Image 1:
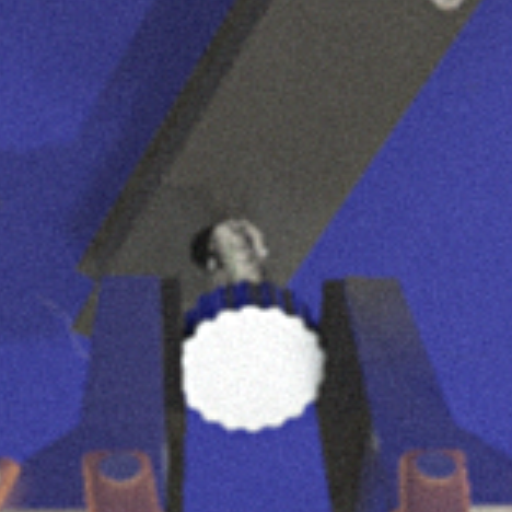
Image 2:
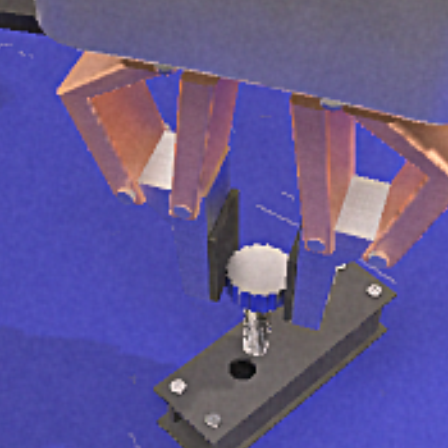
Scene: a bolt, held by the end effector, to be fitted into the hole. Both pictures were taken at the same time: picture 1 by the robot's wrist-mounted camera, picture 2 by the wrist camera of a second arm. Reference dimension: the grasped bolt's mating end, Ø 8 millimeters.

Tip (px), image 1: (235, 241)
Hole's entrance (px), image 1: (216, 249)
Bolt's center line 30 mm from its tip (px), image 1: (249, 349)
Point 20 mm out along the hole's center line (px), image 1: (223, 316)
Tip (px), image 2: (255, 346)
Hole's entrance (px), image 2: (242, 368)
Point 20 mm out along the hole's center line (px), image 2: (244, 329)
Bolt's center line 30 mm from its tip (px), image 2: (259, 281)
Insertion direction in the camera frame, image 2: [-0.03, 0.60, 0.80]
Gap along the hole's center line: 7 mm
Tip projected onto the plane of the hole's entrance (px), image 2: (254, 358)
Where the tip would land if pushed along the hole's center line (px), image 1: (233, 221)
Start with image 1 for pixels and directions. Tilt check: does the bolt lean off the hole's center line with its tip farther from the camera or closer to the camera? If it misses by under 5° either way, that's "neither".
neither
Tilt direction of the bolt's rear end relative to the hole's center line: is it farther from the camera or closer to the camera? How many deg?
Closer, 1°
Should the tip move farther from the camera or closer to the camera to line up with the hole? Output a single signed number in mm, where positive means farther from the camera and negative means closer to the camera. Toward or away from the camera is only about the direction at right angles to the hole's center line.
5
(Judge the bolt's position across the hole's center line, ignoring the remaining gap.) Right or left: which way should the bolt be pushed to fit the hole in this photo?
It should be pushed to the left.
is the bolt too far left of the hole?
no
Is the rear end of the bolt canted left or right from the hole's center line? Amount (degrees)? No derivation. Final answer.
0°
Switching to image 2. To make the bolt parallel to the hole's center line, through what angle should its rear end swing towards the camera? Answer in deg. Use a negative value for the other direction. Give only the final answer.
1
